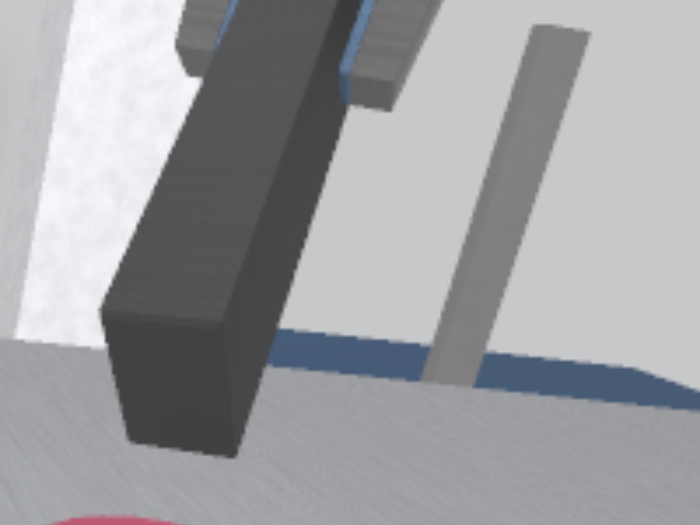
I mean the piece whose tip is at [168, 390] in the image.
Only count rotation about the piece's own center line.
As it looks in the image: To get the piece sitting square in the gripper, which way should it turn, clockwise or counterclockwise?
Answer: clockwise

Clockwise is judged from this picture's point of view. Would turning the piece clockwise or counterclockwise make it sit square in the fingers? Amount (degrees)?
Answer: 10° clockwise

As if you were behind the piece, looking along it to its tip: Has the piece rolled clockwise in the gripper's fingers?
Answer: yes
